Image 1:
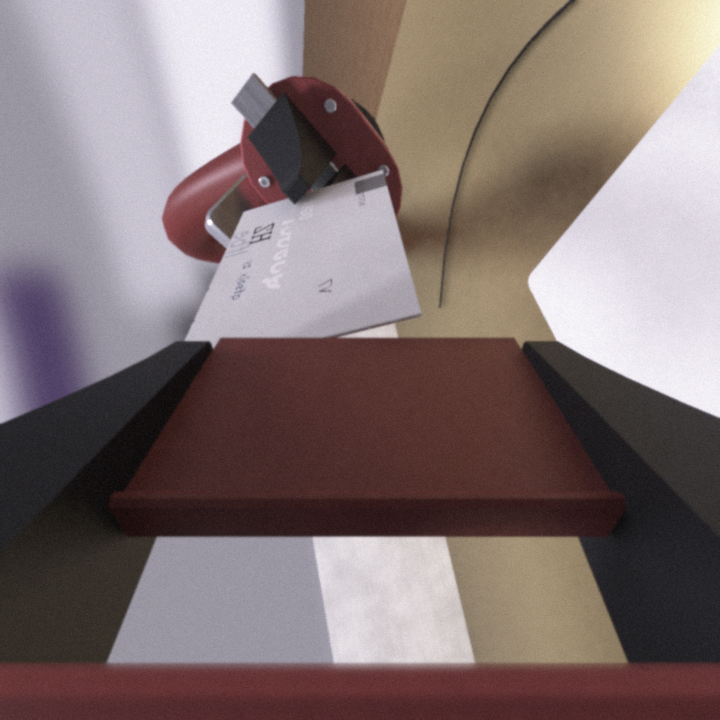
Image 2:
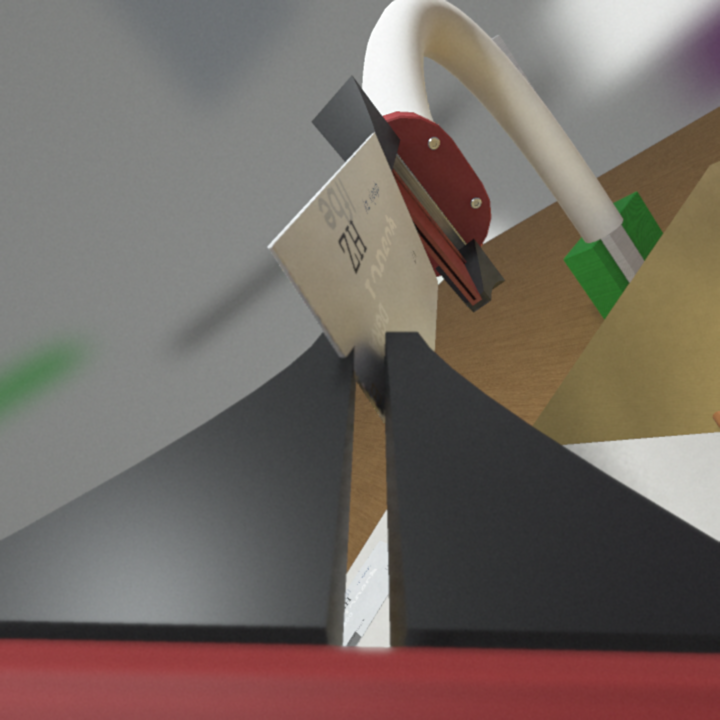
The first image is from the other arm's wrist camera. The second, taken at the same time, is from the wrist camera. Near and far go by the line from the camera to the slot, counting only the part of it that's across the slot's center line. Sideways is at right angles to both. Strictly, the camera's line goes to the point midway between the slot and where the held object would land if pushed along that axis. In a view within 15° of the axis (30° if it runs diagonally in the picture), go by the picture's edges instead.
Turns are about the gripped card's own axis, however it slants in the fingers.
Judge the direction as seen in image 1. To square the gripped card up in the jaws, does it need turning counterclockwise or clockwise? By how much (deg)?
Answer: Counterclockwise, 28°

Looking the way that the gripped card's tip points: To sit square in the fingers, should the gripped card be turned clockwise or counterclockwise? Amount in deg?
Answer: Clockwise, 28°

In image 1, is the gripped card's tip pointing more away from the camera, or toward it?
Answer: Toward

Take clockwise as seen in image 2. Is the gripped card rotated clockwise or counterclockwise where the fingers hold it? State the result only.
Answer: Counterclockwise

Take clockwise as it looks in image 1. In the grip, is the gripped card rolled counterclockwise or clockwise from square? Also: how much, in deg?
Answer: Clockwise, 28°
